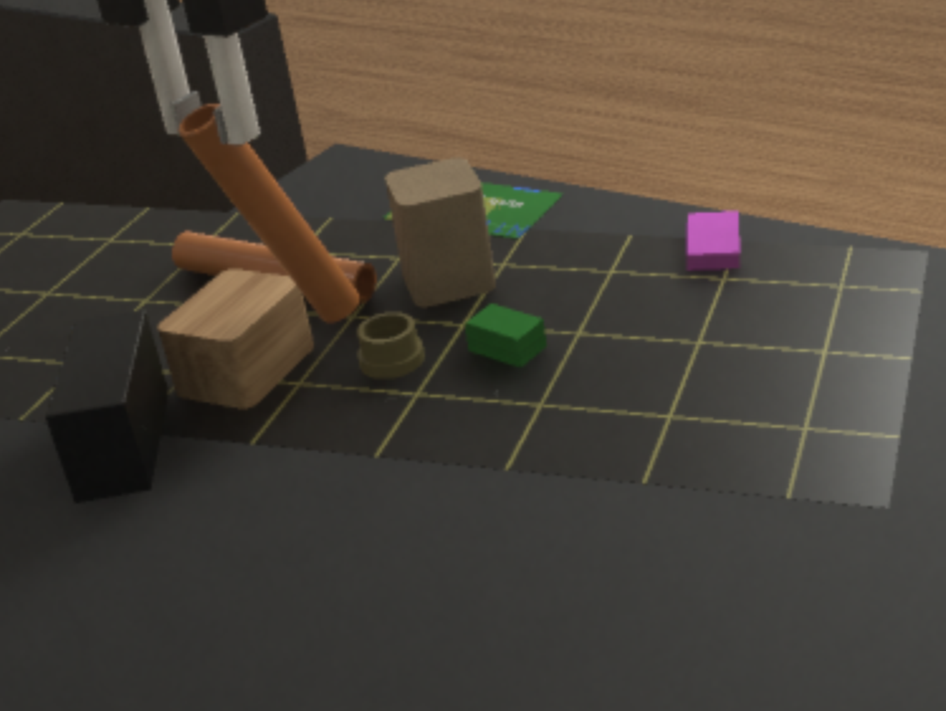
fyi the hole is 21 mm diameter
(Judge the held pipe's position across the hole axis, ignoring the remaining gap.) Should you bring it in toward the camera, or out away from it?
In toward the camera
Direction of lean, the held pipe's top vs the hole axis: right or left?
Left
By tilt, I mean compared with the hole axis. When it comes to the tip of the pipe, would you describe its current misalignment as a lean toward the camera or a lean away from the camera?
Away
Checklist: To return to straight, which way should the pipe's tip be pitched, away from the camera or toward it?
The tip should be pitched 7° toward the camera.
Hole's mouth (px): (385, 327)
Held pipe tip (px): (340, 306)
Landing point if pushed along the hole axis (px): (343, 320)
